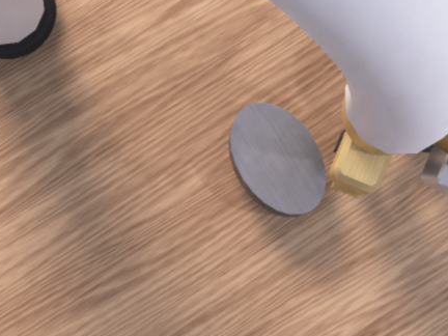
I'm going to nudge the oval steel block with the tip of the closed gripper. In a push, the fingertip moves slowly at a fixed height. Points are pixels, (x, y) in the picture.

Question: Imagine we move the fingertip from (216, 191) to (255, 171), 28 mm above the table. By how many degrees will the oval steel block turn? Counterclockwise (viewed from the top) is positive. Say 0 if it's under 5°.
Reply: 0
